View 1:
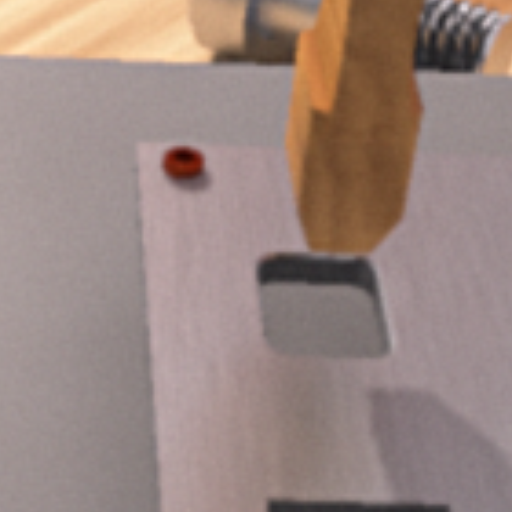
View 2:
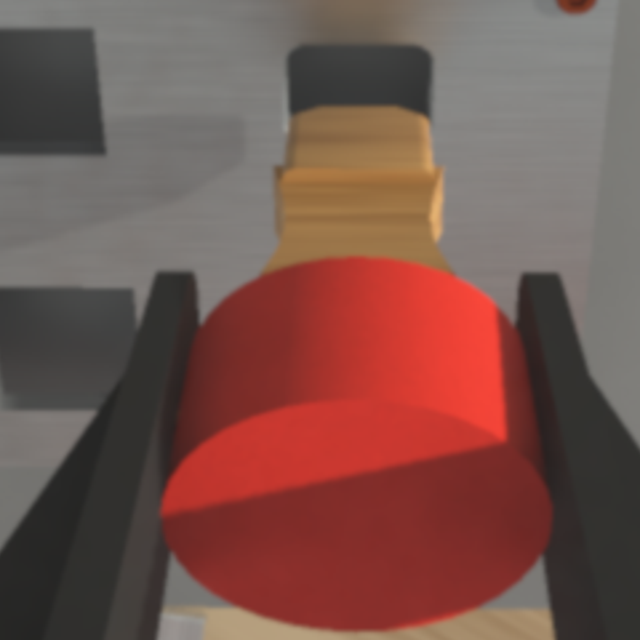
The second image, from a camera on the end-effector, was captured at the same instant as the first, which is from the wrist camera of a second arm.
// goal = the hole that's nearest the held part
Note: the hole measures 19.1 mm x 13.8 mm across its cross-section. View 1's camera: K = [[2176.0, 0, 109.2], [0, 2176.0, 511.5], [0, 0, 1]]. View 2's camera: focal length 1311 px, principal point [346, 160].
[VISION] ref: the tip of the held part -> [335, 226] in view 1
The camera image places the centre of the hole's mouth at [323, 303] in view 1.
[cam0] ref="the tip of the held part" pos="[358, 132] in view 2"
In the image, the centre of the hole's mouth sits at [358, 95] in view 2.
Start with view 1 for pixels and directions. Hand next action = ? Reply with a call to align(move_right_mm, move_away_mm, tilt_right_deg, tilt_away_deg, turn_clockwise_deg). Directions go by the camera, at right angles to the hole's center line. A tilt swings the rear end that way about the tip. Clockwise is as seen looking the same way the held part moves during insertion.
align(0.0, 0.0, 0, 0, 0)

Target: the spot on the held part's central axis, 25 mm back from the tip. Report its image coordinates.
[367, 22]

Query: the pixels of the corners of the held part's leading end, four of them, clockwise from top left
[298, 198], [363, 200], [374, 254], [307, 252]

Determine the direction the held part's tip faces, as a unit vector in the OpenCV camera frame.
[-0.06, 0.75, 0.66]

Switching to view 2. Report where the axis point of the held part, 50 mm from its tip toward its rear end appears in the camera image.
[357, 389]

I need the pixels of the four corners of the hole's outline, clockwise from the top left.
[284, 46], [432, 47], [429, 141], [287, 141]

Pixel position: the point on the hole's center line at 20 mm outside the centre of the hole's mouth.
[358, 170]

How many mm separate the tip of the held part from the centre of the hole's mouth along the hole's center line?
10.6 mm

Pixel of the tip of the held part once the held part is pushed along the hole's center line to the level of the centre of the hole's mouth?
[358, 95]

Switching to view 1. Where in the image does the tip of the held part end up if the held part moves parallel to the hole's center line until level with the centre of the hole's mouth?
[323, 303]

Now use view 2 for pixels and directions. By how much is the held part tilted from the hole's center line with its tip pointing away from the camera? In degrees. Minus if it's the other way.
0.0
